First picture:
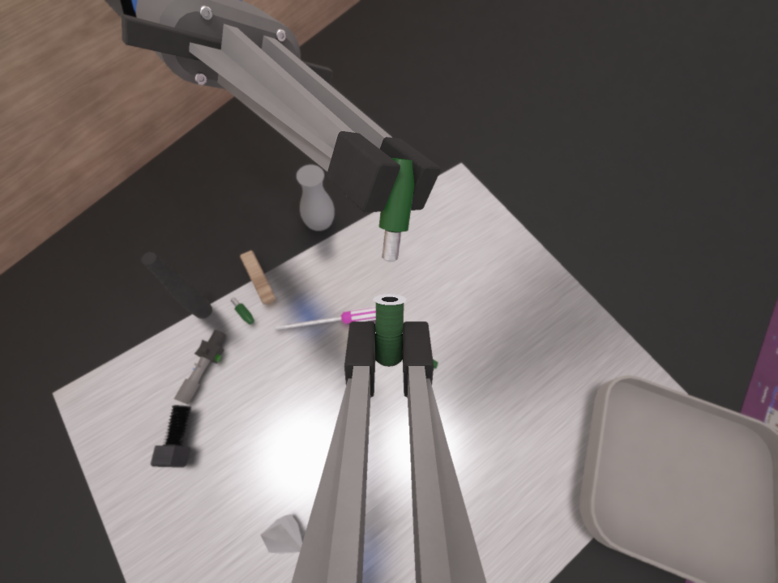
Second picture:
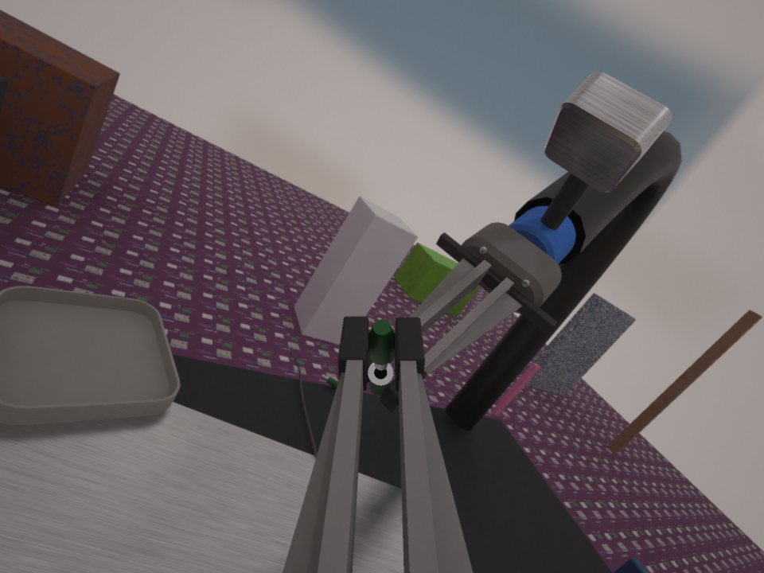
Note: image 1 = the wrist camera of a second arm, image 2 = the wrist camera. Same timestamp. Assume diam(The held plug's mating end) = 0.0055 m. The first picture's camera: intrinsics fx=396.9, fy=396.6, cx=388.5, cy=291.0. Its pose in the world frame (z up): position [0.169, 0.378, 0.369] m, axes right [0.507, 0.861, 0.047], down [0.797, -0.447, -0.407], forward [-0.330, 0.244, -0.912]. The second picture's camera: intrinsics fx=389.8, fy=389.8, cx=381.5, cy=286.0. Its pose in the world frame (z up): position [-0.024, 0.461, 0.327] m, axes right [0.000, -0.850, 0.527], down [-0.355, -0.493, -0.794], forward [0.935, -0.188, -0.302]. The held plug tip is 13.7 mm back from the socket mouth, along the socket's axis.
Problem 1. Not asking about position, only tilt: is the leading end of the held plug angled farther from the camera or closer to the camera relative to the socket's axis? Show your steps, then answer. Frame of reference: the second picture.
If it were straight, the held plug would be seen about 17° from end-on
It's seen about 23° from end-on
Its tail end leans 23 - 17 = 6° farther from the camera, so its leading end points closer to the camera
Answer: Closer
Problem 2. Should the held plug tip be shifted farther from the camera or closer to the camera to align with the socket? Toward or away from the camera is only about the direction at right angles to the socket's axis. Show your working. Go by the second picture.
The second picture: leading end at (381, 364), socket at (380, 372)
The first picture: leading end at (389, 260), socket at (389, 299)
Let g be the gap along the axis, d the offset away from the second picture's camera, and s the offset to the right in the second picture
s ≈ -0.2 mm
In the second picture it looks 3.2 mm out along the axis: 0.28 g + 0.96 d = 3.2
In the first picture it looks 13.2 mm out along the axis: 0.95 g - 0.25 d - 0.2 s = 13.2
Solving: g = 13.7 mm, d = -0.7 mm
Answer: Farther
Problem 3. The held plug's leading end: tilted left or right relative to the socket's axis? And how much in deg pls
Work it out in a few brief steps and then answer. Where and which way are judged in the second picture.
Leading end at (381, 364)
30 mm back along its center line: (381, 330)
If it were straight, that would be at (384, 338)
The difference has a component of 3.8 px left
At about 2.84 px/mm, that's 3.8 / 2.84 = 1.3 mm
Its tail end leans asin(1.3 / 30) = 2° that way, so its leading end points right
Answer: Right, 2°
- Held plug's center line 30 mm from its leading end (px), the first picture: (400, 167)
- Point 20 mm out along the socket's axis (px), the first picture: (390, 242)
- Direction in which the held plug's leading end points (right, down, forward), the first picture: [-0.11, 0.93, 0.35]
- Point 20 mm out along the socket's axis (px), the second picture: (382, 358)
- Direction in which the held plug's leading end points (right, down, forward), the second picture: [-0.01, 0.57, 0.82]
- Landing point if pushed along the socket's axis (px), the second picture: (380, 374)
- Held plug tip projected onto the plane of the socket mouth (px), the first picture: (389, 298)
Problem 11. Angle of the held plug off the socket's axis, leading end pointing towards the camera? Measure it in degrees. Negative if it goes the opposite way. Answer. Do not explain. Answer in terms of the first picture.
-3
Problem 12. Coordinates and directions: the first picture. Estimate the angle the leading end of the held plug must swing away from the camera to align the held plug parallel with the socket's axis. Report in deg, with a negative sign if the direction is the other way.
-3
